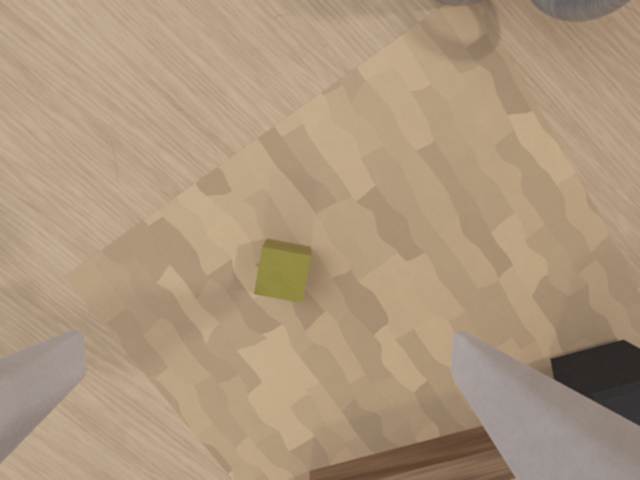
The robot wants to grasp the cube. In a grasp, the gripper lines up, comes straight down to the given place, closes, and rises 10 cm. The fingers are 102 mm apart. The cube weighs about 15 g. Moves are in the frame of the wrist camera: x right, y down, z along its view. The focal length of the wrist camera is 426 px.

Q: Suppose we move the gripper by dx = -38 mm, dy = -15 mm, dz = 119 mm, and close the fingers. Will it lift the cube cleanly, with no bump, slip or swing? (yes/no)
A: yes

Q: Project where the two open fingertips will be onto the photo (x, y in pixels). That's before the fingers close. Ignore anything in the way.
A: [135, 268] and [319, 269]
